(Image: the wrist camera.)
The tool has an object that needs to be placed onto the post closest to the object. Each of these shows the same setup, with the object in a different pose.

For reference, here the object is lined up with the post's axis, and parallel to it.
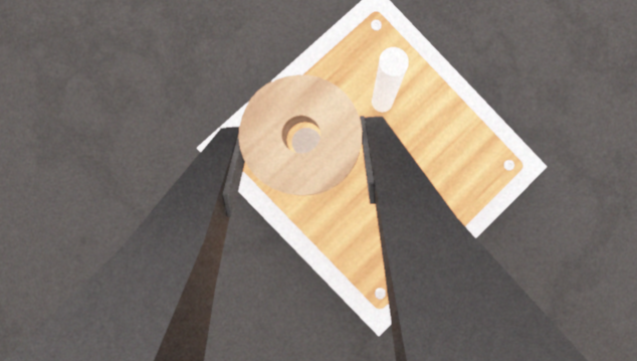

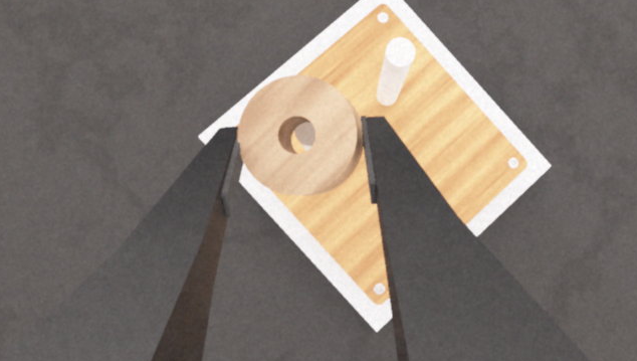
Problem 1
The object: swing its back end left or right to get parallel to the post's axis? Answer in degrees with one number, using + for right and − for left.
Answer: 10

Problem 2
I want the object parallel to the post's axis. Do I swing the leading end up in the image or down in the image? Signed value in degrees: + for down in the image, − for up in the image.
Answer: 1
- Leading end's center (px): (308, 139)

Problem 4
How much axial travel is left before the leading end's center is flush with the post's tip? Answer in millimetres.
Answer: Can't tell exactly from nearly end-on: roughly 0 to 12 mm. A side view would settle it.

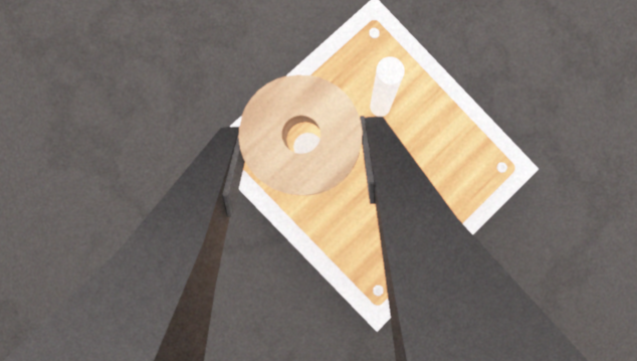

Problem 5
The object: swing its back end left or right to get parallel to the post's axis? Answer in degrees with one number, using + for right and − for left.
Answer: 0

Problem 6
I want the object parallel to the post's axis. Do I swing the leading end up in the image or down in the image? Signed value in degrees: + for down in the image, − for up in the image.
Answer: 0
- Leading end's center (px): (305, 139)

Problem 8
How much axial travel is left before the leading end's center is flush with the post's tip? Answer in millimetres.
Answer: Can't tell exactly from nearly end-on: roughly 7 to 26 mm. A side view would settle it.

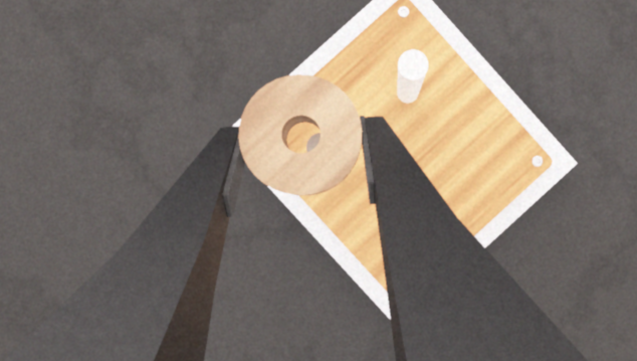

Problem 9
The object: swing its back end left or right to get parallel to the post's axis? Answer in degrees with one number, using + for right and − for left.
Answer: -4

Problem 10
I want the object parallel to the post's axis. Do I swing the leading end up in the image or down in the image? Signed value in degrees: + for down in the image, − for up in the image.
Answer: -5
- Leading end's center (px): (305, 139)

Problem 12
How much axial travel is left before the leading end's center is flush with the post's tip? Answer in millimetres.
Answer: Can't tell exactly from nearly end-on: roughly 0 to 11 mm. A side view would settle it.

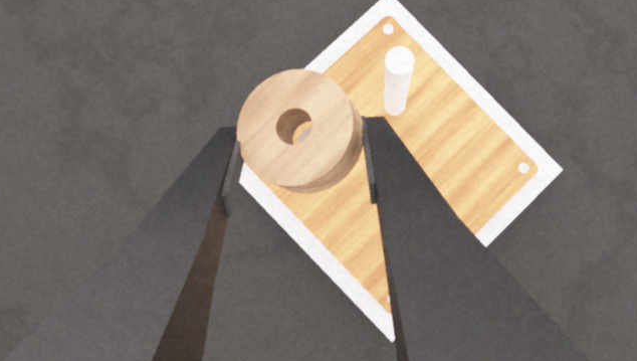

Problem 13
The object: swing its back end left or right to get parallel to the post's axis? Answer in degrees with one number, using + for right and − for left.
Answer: 12

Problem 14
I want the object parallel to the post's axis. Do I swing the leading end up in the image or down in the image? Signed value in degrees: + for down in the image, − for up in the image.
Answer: -6
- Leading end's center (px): (309, 138)

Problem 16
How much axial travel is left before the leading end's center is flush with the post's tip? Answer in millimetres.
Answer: Can't tell exactly from nearly end-on: roughly 0 to 15 mm. A side view would settle it.

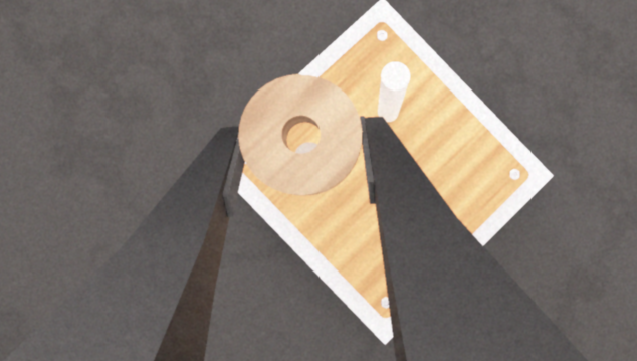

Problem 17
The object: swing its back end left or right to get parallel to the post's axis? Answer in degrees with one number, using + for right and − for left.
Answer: -2

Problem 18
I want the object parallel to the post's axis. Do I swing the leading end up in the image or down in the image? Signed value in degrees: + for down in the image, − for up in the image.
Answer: 0
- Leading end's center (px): (305, 139)

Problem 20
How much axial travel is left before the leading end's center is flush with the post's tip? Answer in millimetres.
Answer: Can't tell exactly from nearly end-on: roughly 0 to 17 mm. A side view would settle it.

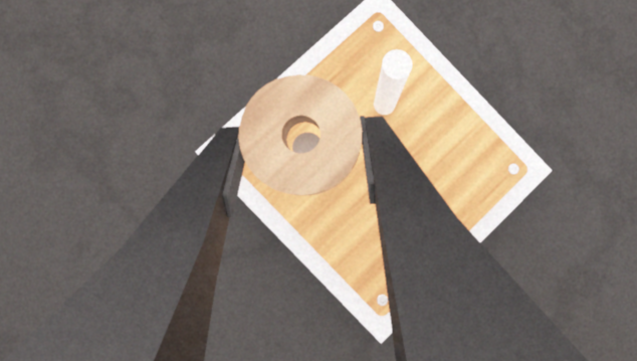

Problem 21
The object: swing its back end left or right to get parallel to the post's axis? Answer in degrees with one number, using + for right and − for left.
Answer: 0

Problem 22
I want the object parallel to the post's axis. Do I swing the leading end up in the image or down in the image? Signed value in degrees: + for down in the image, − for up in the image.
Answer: 0
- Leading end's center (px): (305, 139)

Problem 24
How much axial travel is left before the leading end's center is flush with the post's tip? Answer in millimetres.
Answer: Can't tell exactly from nearly end-on: roughly 0 to 10 mm. A side view would settle it.

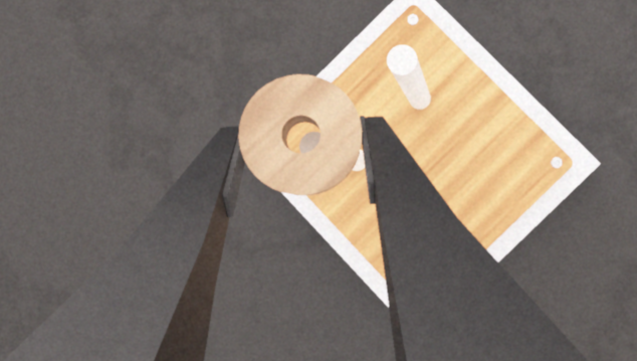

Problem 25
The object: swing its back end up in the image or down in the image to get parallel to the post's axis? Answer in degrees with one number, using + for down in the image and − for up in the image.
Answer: 5

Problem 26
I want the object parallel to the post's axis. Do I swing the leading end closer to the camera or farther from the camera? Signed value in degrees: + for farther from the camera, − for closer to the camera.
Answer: -11
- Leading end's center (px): (305, 139)
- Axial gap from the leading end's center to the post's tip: 4 mm
